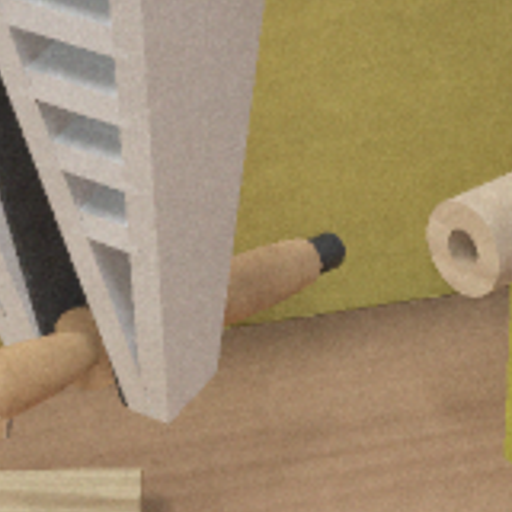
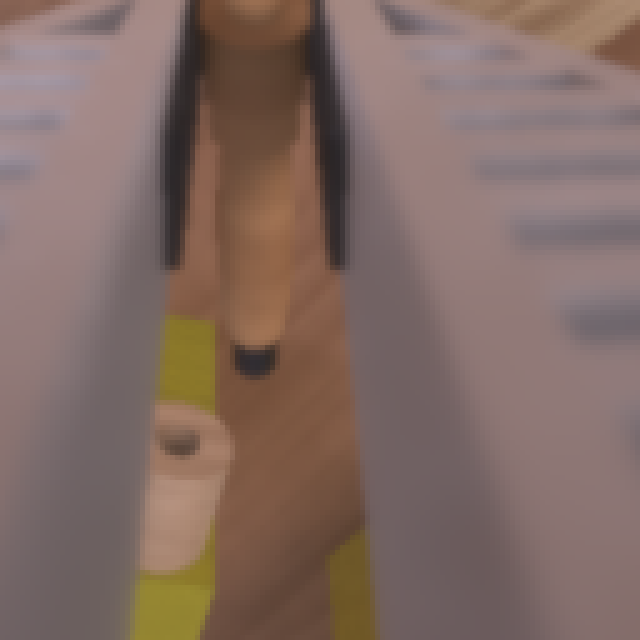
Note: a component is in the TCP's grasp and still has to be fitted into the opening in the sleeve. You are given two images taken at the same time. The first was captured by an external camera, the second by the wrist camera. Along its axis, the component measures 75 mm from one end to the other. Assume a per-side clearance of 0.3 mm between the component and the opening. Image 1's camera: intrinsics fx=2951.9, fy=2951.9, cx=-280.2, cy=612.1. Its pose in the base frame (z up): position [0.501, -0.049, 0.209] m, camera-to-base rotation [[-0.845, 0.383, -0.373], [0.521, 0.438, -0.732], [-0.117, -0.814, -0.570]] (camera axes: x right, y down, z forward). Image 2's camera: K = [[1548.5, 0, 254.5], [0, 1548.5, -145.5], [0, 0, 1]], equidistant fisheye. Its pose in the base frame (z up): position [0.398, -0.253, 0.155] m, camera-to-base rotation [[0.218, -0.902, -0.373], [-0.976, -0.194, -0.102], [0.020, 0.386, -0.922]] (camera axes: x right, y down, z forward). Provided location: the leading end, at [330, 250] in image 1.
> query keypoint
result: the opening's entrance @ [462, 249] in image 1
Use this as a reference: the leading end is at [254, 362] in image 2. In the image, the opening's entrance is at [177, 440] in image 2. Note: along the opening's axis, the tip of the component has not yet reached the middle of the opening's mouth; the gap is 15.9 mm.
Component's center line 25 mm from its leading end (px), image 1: [194, 305]
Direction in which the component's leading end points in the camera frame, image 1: [0.72, -0.32, 0.62]
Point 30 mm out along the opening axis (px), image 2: [239, 214]
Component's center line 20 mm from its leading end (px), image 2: [254, 220]
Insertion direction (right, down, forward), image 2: [-0.22, 0.90, 0.37]
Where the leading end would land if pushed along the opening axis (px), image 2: [220, 474]
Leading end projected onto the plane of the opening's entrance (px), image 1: [436, 203]
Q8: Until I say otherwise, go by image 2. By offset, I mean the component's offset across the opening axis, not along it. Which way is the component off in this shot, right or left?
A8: It's off to the right.
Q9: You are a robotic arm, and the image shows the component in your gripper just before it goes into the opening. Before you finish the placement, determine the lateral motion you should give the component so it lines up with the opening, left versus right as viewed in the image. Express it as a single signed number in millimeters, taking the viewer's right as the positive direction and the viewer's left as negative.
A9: -5 mm
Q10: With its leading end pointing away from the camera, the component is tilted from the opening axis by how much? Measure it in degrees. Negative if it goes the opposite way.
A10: 13
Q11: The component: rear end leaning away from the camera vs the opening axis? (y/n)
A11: No
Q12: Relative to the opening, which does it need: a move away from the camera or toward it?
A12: away
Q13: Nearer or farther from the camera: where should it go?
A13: farther
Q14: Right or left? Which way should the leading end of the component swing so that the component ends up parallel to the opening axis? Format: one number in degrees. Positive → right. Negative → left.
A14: -10
